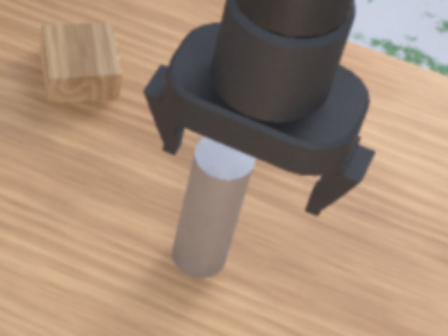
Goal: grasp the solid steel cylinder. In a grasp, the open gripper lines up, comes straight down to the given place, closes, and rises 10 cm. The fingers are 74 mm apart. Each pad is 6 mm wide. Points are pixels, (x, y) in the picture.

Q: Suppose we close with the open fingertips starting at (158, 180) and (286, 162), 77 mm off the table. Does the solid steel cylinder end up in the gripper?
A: Yes
